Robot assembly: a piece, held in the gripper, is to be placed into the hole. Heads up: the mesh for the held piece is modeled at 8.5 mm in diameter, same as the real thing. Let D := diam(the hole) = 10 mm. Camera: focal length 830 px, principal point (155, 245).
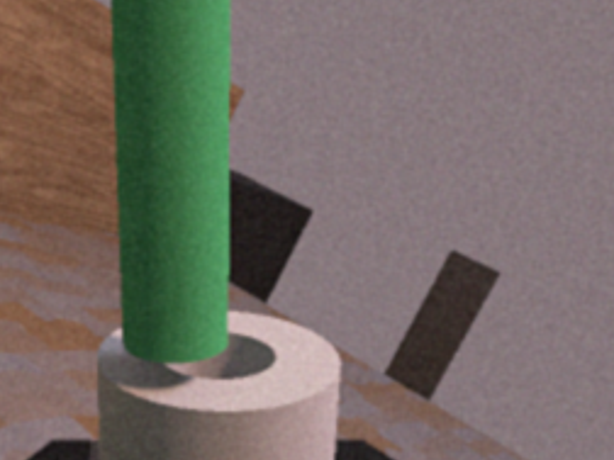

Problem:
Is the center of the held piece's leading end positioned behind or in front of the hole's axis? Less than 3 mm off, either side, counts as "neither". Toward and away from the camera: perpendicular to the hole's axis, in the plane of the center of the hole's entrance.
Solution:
In front
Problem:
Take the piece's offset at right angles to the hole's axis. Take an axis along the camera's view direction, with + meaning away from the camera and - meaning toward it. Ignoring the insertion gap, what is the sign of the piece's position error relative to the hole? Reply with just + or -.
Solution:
-
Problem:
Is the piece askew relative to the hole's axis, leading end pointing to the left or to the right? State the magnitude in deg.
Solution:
Right, 1°
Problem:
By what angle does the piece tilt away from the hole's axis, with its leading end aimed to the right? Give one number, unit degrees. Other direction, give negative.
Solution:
+1
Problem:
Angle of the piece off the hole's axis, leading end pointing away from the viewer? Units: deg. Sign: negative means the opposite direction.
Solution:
+1
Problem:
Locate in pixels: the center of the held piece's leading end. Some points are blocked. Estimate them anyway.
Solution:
(175, 340)
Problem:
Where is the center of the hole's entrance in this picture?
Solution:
(217, 353)
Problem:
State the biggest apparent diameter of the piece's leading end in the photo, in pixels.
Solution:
105 px
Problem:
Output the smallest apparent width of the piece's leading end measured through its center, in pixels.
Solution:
42 px
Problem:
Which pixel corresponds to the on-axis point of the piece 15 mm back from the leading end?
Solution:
(172, 157)
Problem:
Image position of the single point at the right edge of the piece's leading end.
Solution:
(228, 341)
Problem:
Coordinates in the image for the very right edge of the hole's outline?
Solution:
(276, 355)
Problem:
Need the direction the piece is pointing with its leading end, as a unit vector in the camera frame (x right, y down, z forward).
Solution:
[0.02, 0.96, 0.30]
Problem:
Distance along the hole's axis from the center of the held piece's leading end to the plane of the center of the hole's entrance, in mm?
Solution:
2.8 mm
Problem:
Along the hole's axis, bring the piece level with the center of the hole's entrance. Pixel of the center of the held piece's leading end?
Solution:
(174, 372)
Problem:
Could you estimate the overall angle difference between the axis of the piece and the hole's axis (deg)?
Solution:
1°
